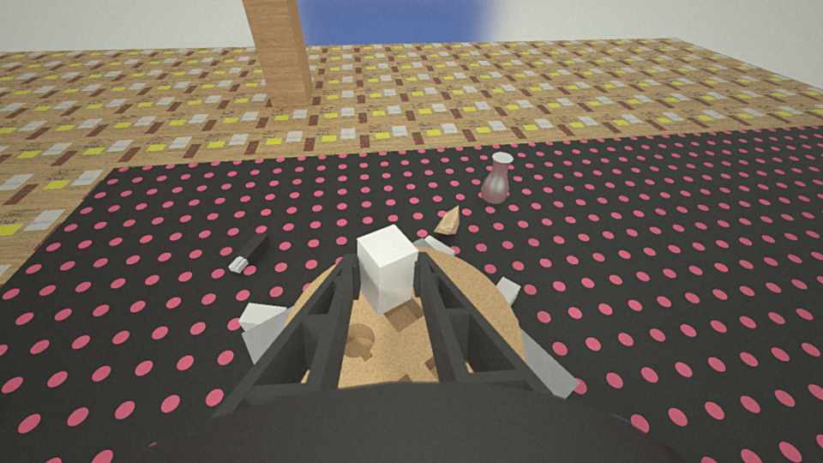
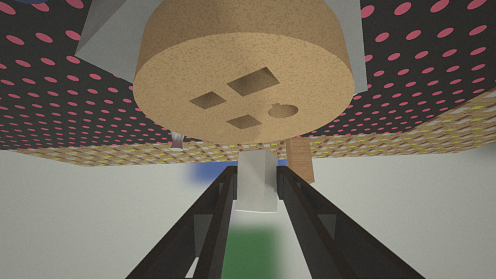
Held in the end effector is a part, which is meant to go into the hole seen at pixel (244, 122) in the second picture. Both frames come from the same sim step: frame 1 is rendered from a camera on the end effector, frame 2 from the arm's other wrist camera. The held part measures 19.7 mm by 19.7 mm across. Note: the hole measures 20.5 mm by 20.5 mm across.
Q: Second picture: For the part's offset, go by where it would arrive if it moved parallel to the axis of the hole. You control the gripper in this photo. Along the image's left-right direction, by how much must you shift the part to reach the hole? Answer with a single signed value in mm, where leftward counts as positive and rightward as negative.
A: +9.6 mm
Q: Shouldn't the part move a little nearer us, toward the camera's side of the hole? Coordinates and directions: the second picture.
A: No
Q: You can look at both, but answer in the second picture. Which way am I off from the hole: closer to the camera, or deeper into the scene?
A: Closer to the camera.
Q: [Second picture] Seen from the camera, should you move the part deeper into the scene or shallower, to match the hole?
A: Deeper
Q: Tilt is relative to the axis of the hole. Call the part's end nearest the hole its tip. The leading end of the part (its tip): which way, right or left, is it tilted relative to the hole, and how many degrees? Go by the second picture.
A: Right, 5°
